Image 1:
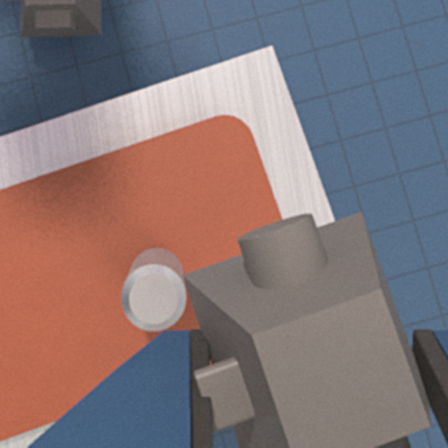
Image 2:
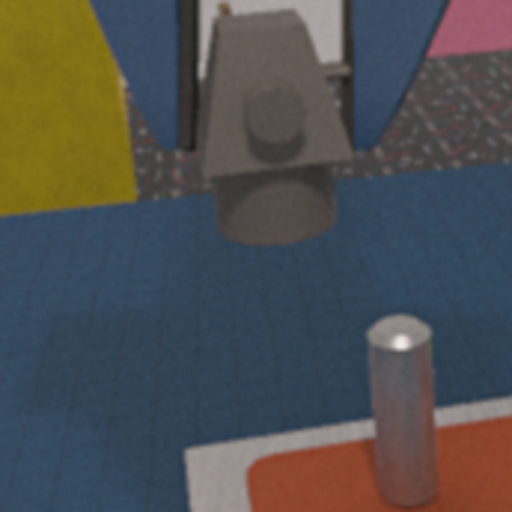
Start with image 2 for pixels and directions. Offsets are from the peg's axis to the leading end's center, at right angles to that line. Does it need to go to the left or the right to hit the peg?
right
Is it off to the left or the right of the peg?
left
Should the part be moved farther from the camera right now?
No
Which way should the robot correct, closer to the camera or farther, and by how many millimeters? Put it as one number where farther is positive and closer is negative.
-3 mm
